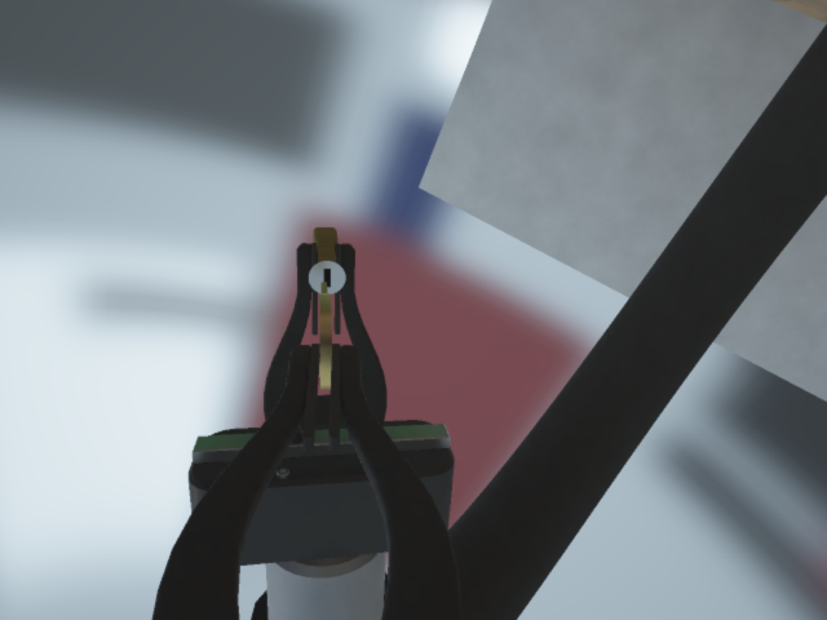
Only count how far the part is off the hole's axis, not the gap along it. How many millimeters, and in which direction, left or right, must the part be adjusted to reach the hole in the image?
1.3 mm, right
